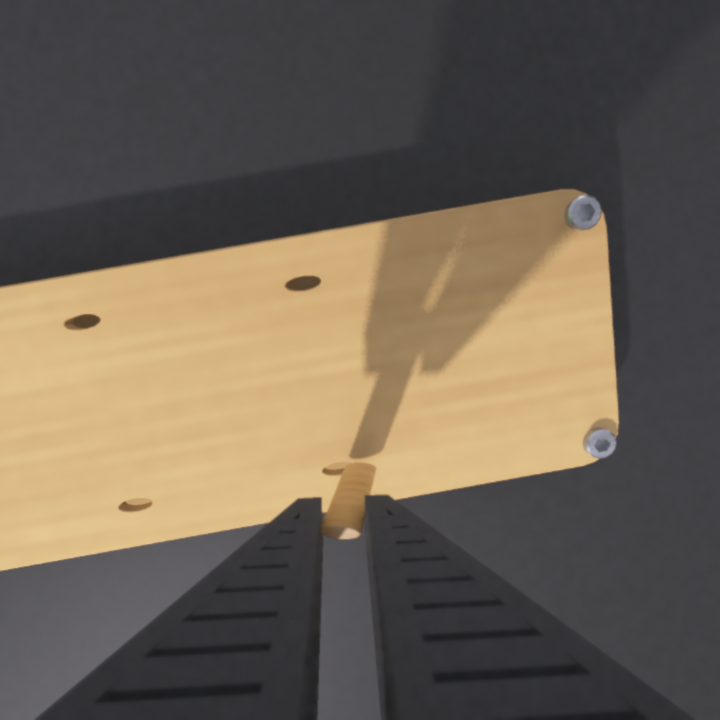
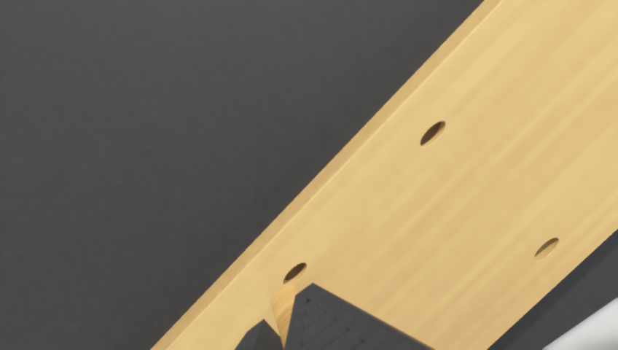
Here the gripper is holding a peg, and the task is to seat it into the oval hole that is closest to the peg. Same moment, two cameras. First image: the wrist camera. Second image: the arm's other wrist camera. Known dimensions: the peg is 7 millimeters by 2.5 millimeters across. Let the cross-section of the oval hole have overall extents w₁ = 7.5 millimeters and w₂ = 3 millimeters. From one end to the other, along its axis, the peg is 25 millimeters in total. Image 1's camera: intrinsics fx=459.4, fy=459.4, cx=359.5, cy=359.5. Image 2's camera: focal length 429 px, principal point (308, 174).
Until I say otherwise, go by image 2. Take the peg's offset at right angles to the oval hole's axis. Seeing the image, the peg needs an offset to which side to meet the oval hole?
The right
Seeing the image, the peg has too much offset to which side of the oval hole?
The left
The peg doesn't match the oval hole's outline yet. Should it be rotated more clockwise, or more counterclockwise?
It should be rotated more counterclockwise.
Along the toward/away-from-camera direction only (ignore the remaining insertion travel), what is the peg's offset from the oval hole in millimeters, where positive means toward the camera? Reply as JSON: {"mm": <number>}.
{"mm": -3.7}
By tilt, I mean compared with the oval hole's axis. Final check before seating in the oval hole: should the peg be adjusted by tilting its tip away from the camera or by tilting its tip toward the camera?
It should be adjusted by tilting its tip 7.2° toward the camera.
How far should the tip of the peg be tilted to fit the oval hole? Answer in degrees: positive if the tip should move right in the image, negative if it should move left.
+7.9°
